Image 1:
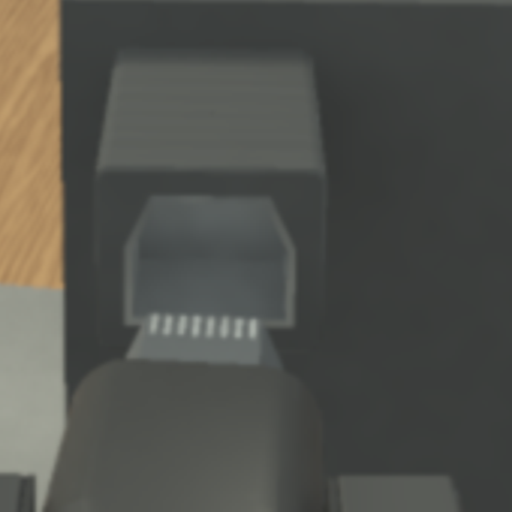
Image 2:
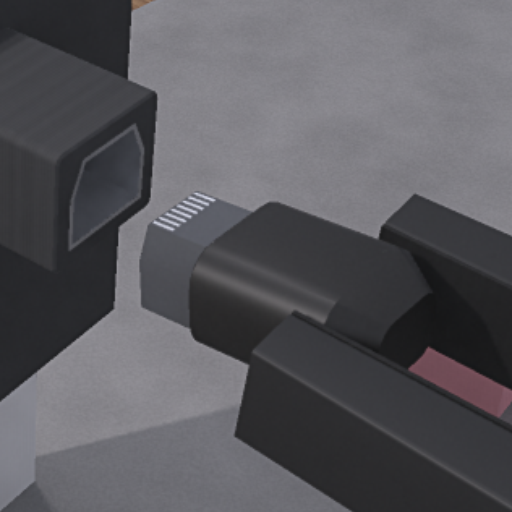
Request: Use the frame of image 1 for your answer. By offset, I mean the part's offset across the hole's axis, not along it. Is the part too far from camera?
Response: Yes

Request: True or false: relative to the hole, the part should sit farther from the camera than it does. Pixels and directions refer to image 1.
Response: False

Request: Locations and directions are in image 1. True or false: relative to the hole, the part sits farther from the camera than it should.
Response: True

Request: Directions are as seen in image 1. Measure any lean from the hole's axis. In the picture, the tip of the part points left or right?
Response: right

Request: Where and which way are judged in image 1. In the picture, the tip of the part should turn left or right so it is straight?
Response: left

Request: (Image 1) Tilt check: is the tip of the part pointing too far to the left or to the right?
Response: right

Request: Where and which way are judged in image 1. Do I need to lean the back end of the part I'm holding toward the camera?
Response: No.

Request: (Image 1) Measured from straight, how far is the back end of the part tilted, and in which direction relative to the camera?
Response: 7°, toward the camera

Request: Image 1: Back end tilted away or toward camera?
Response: toward
